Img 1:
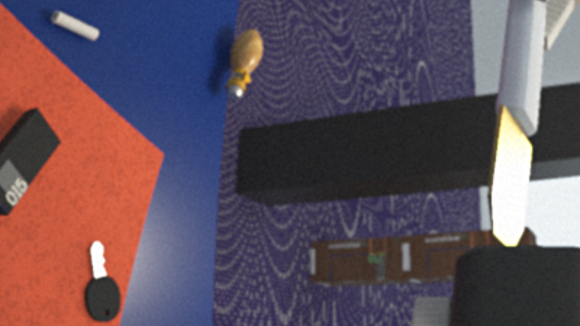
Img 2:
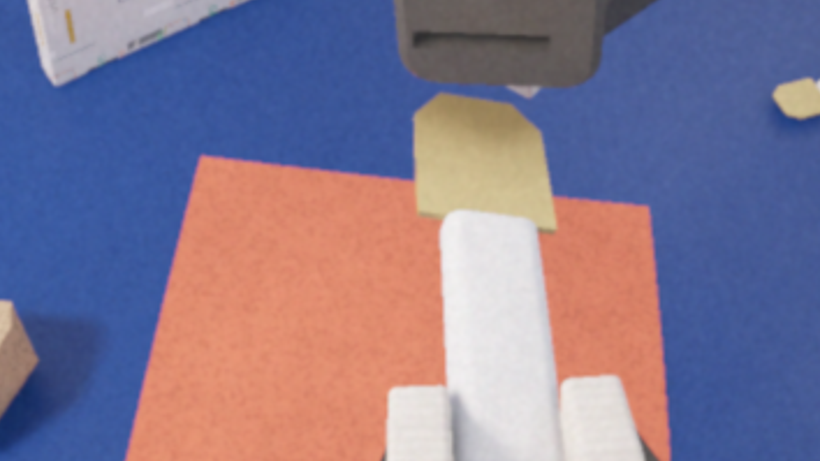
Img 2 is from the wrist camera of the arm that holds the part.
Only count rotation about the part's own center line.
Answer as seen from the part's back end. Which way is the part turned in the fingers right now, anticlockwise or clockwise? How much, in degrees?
clockwise, 15°
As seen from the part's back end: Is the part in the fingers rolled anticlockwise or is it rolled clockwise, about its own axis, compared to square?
clockwise
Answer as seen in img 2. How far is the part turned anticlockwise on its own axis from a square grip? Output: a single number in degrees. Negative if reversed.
-15
